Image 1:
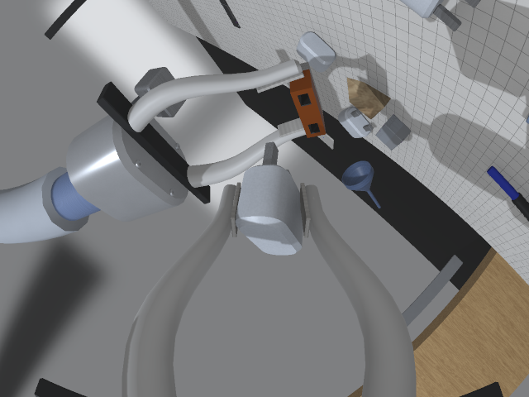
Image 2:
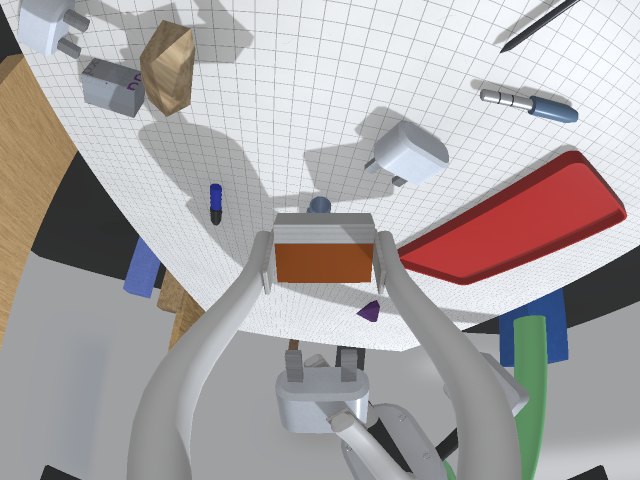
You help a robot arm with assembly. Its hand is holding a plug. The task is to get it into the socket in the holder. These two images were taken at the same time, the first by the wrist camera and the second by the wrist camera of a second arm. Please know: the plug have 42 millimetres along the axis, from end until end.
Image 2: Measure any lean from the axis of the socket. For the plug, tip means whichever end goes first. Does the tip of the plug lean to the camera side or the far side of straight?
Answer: It leans to the far side, by 5°.
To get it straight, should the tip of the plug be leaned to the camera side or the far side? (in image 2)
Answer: Lean it 5° to the camera side.
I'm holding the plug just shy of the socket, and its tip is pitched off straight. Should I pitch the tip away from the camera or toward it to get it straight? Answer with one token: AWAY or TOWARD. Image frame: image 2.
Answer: TOWARD
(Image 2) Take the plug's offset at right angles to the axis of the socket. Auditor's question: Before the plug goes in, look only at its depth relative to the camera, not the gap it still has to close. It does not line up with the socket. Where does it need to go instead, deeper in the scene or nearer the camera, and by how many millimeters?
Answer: Deeper in the scene, 17.0 mm
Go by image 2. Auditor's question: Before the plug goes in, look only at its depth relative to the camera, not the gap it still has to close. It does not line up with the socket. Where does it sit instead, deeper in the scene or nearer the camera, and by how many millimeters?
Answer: Nearer the camera, 17.0 mm
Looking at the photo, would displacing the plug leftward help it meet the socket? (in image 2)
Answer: No
